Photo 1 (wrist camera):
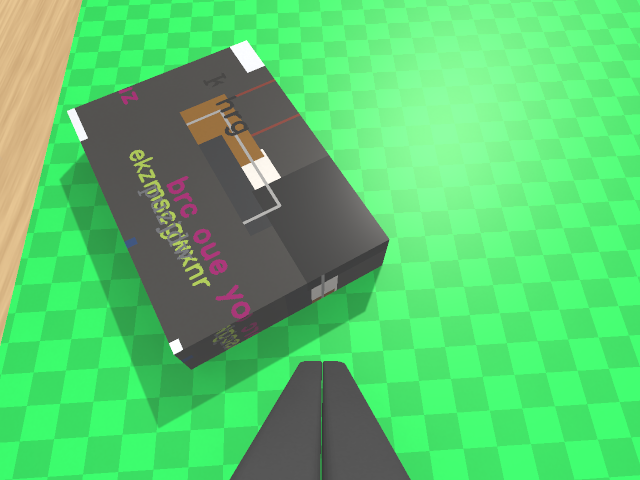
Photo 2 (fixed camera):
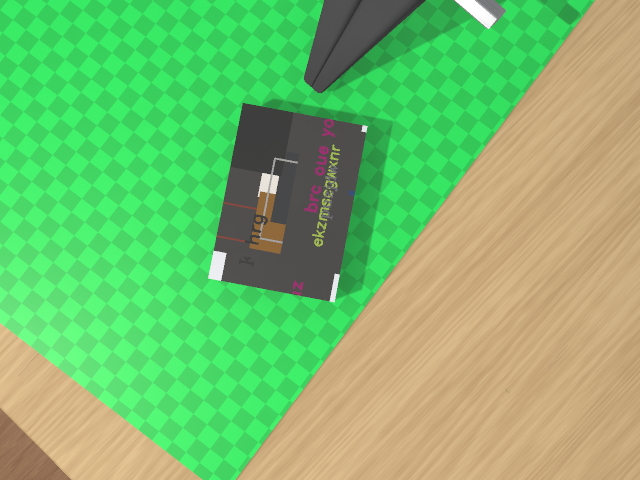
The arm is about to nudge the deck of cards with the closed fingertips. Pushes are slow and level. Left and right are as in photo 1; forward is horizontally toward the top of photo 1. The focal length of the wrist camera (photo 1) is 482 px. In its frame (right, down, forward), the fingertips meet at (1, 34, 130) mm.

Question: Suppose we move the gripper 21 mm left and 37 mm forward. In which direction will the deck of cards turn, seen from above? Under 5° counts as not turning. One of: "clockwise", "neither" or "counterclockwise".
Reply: neither

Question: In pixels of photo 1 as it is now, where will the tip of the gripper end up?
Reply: (252, 243)

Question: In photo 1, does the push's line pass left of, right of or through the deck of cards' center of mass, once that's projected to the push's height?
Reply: Through it

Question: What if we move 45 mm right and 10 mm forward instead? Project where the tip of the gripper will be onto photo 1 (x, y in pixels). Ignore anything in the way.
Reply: (481, 329)
